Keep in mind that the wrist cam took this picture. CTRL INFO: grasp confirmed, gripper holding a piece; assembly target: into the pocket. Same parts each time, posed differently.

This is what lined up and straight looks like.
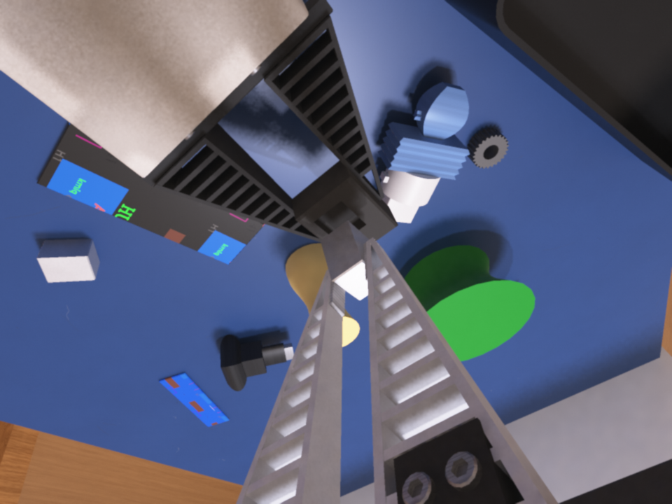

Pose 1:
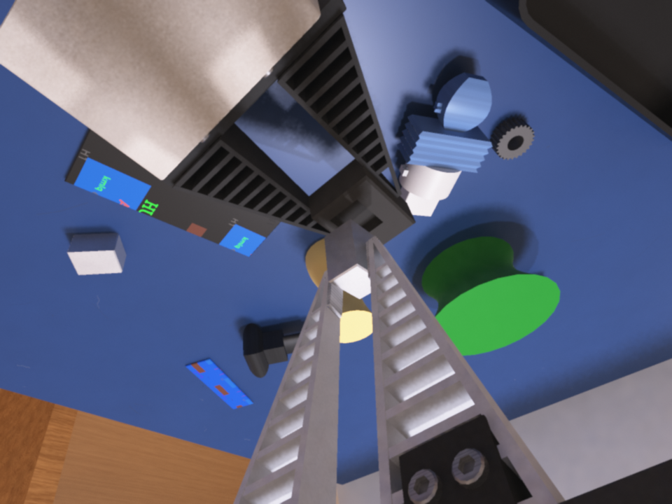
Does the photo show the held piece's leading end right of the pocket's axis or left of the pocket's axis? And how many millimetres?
4 mm left
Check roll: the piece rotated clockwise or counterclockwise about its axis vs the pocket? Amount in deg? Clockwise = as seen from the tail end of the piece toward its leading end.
3 deg counterclockwise
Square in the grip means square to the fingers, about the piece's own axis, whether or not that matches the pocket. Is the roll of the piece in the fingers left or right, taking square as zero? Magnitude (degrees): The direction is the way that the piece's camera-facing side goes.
6 deg left
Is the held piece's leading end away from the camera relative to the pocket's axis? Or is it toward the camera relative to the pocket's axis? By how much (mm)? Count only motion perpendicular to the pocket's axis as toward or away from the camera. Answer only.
2 mm toward

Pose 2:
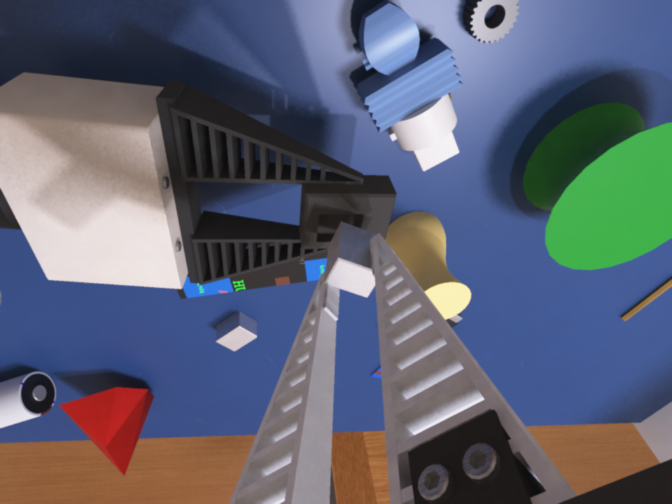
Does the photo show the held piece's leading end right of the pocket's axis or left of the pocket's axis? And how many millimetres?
5 mm right
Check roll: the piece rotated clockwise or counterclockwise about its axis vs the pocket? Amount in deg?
16 deg clockwise
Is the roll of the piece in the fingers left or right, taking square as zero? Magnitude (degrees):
28 deg left
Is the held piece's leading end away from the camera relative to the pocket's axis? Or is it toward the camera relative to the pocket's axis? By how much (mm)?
1 mm away

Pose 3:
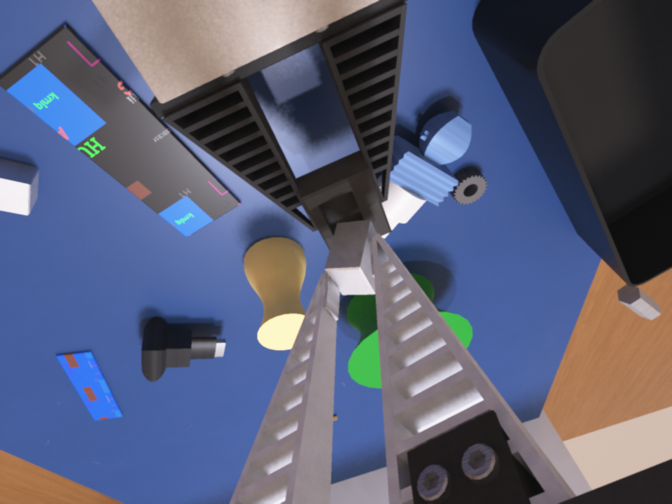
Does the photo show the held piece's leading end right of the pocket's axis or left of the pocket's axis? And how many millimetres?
5 mm right
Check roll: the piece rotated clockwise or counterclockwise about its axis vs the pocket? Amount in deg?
2 deg counterclockwise
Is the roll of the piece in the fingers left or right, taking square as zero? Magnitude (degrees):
17 deg right
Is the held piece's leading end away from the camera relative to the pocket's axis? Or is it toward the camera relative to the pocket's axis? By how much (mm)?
5 mm away

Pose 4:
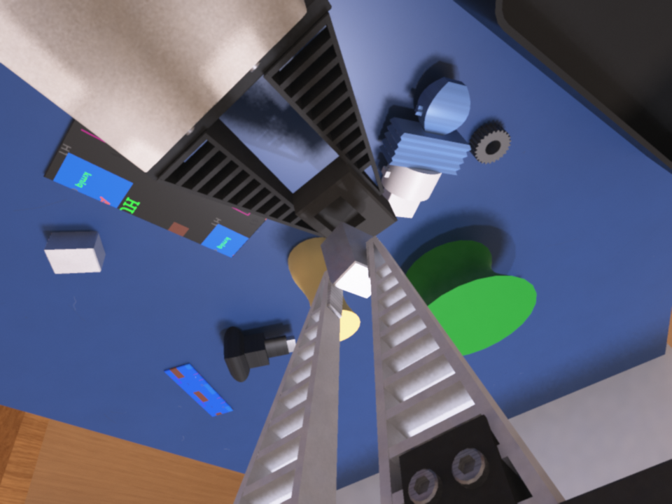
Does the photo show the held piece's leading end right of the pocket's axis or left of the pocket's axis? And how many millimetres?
0 mm
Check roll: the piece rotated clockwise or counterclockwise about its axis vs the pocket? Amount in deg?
13 deg counterclockwise
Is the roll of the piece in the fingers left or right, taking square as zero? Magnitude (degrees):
14 deg left
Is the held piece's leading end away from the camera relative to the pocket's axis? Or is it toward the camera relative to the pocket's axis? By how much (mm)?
0 mm
